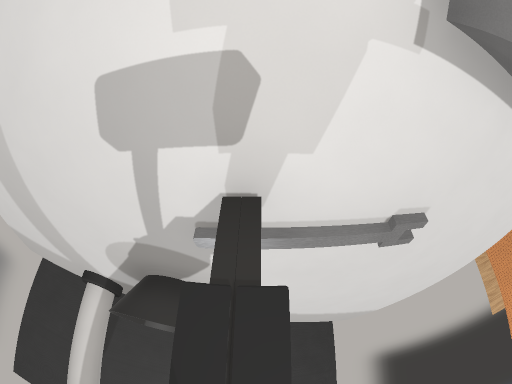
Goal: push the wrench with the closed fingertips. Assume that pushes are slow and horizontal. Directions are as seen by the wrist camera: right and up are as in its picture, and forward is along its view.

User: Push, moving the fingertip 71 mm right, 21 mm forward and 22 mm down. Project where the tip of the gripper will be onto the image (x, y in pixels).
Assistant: (343, 234)

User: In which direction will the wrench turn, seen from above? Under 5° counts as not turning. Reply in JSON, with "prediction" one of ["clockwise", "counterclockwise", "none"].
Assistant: {"prediction": "none"}

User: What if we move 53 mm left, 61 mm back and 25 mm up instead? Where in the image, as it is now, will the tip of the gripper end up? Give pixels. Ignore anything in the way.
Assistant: (90, 147)
